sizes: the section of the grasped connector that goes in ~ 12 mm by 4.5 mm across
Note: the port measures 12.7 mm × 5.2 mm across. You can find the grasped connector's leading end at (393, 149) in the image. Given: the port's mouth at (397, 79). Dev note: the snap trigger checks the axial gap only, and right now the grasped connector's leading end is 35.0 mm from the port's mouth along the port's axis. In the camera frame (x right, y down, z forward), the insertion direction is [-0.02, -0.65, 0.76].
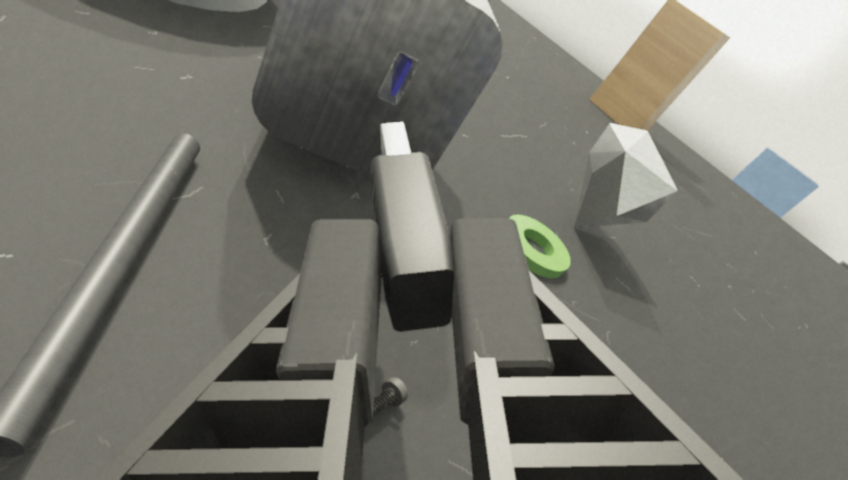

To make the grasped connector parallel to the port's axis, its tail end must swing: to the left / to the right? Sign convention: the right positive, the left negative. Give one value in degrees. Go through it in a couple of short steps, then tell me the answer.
Tip at (393, 149)
30 mm back along its center line: (413, 257)
If it were straight, that would be at (387, 250)
The difference has a component of 26.9 px to the right
At about 6.52 px/mm, that's 26.9 / 6.52 = 4.1 mm
Its tail end leans asin(4.1 / 30) = 8° that way, so its tip points to the left
Answer: -8

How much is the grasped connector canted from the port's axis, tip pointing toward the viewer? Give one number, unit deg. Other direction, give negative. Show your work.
Tip at (393, 149)
30 mm back along its center line: (413, 257)
If it were straight, that would be at (387, 250)
The difference has a component of 7.8 px away from the viewer
At about 4.83 px/mm, that's 7.8 / 4.83 = 1.6 mm
Its tail end leans asin(1.6 / 30) = 3° that way, so its tip points toward the viewer
Answer: 3

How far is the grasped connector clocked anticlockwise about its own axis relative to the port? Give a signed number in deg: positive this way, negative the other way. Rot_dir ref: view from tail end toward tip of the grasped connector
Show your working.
Across its tip, its midline runs from (381, 150) to (404, 148)
Matched to the port, that would run from (382, 145) to (403, 152)
So it's rolled about 27° anticlockwise
Answer: 27
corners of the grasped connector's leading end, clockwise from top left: (380, 123), (403, 121), (404, 172), (383, 174)
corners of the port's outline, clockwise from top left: (399, 52), (418, 61), (396, 104), (378, 96)
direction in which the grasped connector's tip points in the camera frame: [-0.15, -0.69, 0.71]
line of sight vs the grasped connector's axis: 34 degrees
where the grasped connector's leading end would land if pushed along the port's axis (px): (396, 78)
